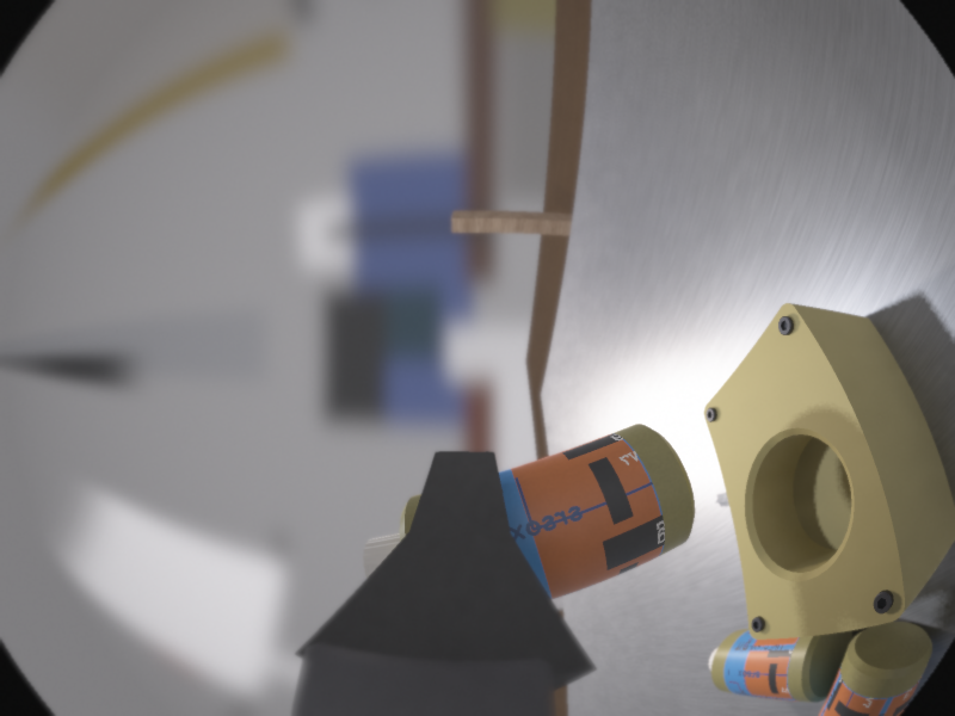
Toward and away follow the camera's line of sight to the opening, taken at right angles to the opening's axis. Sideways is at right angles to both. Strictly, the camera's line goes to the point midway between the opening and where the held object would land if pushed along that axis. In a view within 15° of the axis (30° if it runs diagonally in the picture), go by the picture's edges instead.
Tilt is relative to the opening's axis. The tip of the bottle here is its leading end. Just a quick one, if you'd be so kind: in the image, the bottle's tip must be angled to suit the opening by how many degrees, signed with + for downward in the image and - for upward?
+16°
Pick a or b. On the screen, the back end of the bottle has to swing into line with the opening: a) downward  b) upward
b
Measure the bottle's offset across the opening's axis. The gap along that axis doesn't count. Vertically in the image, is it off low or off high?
High
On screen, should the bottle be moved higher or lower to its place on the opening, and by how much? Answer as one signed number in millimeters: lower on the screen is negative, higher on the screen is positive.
-14 mm
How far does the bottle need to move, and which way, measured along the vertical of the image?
14 mm toward the bottom
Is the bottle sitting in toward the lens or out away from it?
out
